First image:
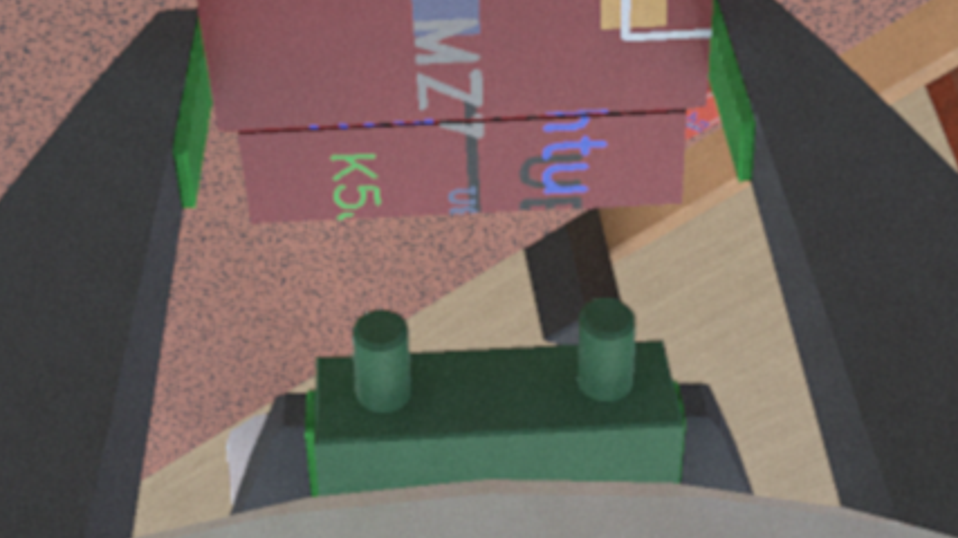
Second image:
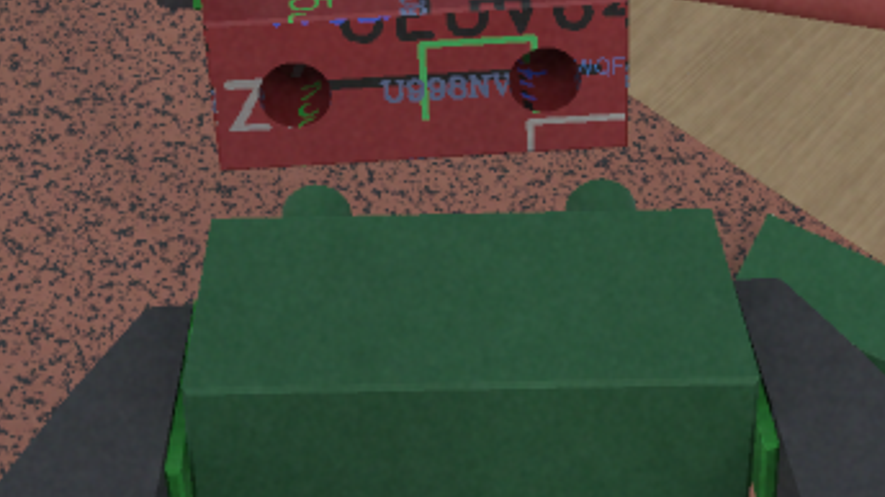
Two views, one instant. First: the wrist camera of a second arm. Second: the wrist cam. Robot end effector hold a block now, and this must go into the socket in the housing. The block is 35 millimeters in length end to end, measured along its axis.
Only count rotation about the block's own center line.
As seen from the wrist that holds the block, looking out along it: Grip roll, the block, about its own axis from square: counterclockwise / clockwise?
Clockwise
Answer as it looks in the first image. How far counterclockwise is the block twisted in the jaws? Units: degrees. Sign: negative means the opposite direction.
2
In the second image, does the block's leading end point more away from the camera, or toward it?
Away
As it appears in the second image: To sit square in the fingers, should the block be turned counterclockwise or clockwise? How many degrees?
Counterclockwise, 2°
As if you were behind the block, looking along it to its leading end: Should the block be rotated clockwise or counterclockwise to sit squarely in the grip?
Counterclockwise
